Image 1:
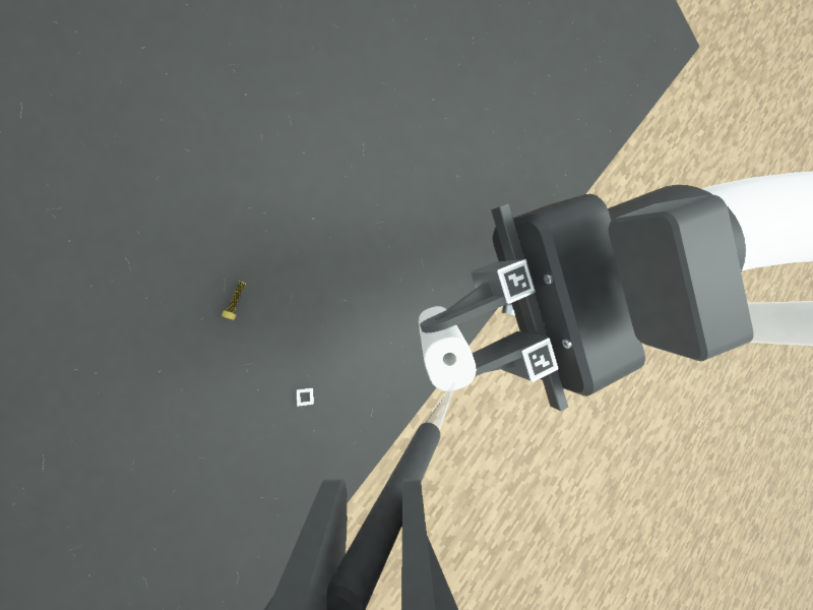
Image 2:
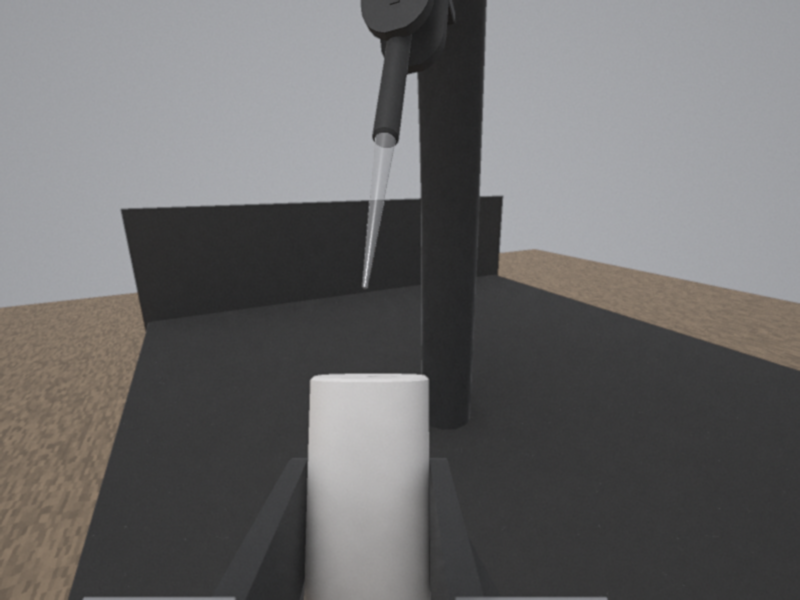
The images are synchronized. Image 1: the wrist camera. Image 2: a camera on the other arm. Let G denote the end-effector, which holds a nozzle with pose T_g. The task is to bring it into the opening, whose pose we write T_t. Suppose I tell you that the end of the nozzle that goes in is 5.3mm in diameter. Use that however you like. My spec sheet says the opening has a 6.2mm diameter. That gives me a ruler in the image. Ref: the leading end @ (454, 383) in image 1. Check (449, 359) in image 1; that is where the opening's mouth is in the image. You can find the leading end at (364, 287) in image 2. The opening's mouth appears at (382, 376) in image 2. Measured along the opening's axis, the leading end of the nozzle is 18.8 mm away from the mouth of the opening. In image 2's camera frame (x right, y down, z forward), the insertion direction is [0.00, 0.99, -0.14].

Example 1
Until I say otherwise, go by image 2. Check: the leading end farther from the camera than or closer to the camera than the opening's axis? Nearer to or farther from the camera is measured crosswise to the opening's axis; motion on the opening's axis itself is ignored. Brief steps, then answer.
Image 2: leading end at (364, 287), opening at (382, 376)
Image 1: leading end at (454, 383), opening at (449, 359)
Let g be the gap along the axis, d the offset away from image 2's camera, and s the offset to the right in image 2
s ≈ -3.9 mm
In image 2 it looks 18.9 mm out along the axis: 1.0 g + 0.05 d = 18.9
In image 1 it looks -1.7 mm across the axis (right is positive): -1.0 d - 0.05 s = -1.7
Solving: g = 18.8 mm, d = 1.9 mm
Final answer: farther
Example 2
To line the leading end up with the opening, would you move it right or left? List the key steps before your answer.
Leading end at (364, 287), opening at (382, 376)
Gap along the axis ≈ 18.8 mm
Pushed straight in, it lands at (363, 375)
Its miss has a component of 18.6 px left
Scale that way ≈ 4.79 px/mm
Offset = 18.6 / 4.79 = 3.9 mm
Final answer: right
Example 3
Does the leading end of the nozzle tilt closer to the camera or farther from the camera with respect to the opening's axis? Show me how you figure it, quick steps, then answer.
Leading end at (364, 287)
50 mm back along its center line: (388, 118)
If it were straight, that would be at (367, 77)
The difference has a component of 32.6 px farther from the camera
At about 2.5 px/mm, that's 32.6 / 2.5 = 13.0 mm
Its back end leans asin(13.0 / 50) = 15° that way, so its leading end points closer to the camera
Final answer: closer
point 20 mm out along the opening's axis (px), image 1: (455, 374)
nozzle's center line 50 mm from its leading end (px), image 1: (423, 444)
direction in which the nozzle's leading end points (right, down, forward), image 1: [0.28, -0.16, 0.95]
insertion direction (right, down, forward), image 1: [0.00, -0.16, 0.99]
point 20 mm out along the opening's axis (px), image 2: (382, 281)
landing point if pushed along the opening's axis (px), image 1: (449, 368)
